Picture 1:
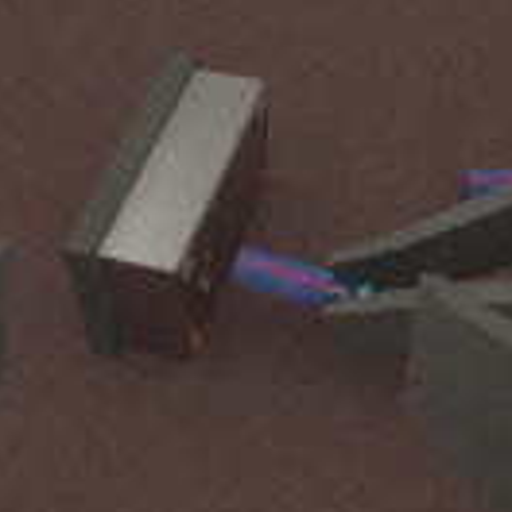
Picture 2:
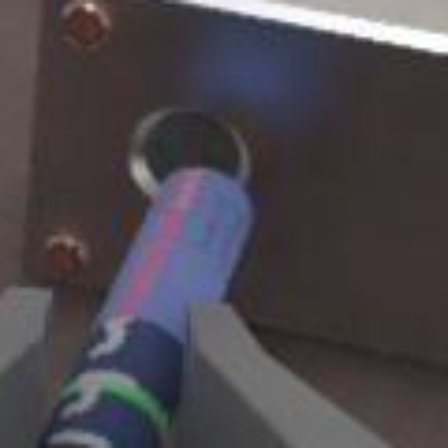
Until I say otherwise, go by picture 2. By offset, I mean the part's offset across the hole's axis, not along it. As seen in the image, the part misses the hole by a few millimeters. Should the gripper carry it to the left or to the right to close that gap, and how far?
To the left, 4 mm
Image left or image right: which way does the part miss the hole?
Image right
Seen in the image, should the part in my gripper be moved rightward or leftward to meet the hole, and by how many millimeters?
Leftward, 4 mm
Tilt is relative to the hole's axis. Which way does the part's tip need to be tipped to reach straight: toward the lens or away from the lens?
Away from the lens, by 5°.
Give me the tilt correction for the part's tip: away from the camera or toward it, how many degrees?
Away from the camera, 5°
